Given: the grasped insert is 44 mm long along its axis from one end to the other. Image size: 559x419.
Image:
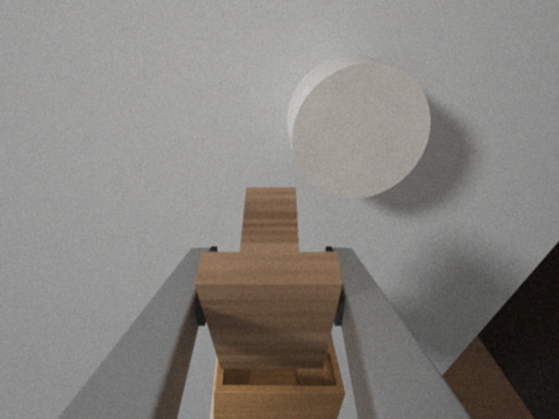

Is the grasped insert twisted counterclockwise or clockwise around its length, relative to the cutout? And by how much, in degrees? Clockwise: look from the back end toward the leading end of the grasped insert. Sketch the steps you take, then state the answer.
Across its leading end, its midline runs from (226, 320) to (319, 320)
Matched to the cutout, that would run from (225, 323) to (318, 318)
So it's rolled about 3° clockwise
Answer: 3° clockwise

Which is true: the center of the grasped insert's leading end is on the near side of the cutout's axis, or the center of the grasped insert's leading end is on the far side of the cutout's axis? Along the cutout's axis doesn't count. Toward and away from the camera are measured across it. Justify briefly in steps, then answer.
Leading end at (272, 320), cutout at (277, 338)
Gap along the axis ≈ 5.7 mm
Pushed straight in, it lands at (270, 333)
Its miss has a component of 4.0 px to the far side
Scale that way ≈ 2.45 px/mm
Offset = 4.0 / 2.45 = 1.6 mm
Answer: far side

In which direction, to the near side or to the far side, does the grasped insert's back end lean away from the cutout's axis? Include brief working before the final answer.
If it were straight, the grasped insert would be seen about 43° from end-on
It's seen about 27° from end-on
Its back end leans 43 - 27 = 16° to the near side, so its leading end points to the far side
Answer: near side

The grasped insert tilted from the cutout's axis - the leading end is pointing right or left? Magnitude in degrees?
4° right
